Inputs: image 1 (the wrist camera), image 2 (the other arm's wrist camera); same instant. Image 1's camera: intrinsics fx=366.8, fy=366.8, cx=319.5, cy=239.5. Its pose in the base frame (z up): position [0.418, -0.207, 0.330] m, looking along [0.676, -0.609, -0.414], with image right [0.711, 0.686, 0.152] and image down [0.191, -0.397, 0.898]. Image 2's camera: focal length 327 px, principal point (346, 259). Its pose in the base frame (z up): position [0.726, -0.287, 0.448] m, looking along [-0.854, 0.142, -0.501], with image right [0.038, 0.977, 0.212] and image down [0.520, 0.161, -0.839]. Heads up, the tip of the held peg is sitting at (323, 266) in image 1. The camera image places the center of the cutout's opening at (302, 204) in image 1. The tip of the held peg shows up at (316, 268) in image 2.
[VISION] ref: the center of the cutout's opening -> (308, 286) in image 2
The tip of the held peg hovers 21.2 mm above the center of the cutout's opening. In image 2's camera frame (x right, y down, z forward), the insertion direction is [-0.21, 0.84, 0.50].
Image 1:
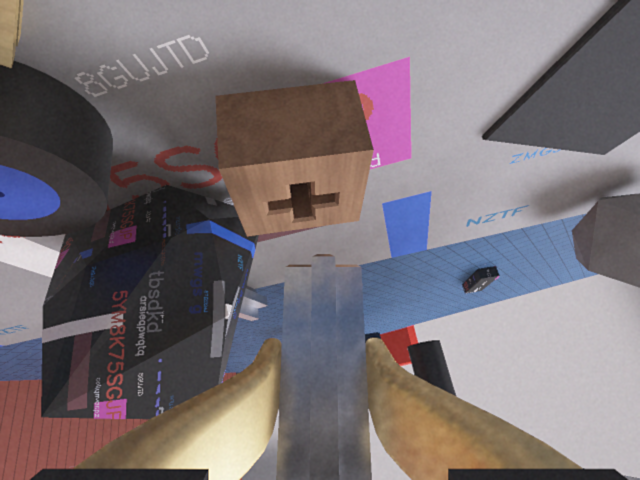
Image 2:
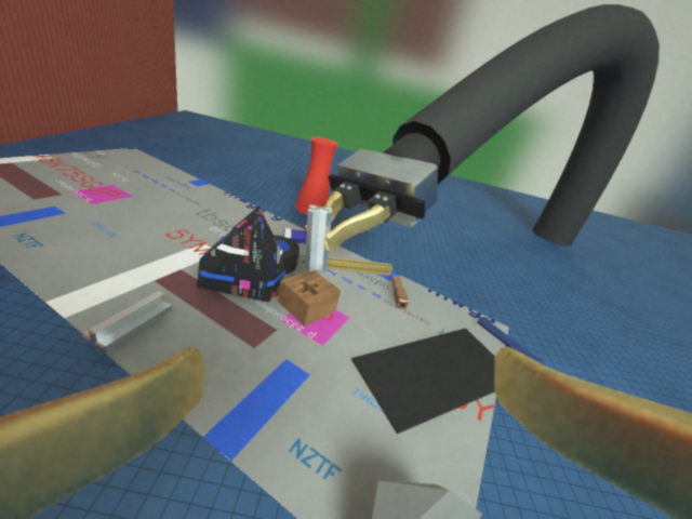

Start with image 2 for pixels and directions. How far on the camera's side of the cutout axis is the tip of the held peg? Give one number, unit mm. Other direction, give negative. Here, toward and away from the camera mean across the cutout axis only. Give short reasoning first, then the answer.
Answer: Image 2: tip at (316, 268), cutout at (308, 286)
Image 1: tip at (323, 266), cutout at (302, 204)
Let g be the gap along the axis, d the offset away from image 2's camera, and s the offset to the right in image 2
s ≈ 3.0 mm
In image 2 it looks 16.3 mm out along the axis: 0.81 g + 0.59 d = 16.3
In image 1 it looks 17.9 mm out along the axis: 0.86 g - 0.38 d - 0.33 s = 17.9
Solving: g = 21.3 mm, d = -1.6 mm
Answer: 1.6
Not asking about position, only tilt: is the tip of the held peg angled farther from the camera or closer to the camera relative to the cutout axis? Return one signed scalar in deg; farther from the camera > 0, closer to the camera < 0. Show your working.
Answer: If it were straight, the held peg would be seen about 57° from end-on
It's seen about 63° from end-on
Its tail end leans 63 - 57 = 6° farther from the camera, so its tip points closer to the camera
Answer: -6
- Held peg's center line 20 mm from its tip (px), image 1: (323, 340)
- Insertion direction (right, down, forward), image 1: [-0.15, -0.90, 0.41]
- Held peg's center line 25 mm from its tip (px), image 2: (317, 241)
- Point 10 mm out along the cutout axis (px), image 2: (310, 277)
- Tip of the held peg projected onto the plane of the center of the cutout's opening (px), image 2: (312, 288)
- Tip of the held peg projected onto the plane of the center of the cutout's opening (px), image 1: (312, 201)
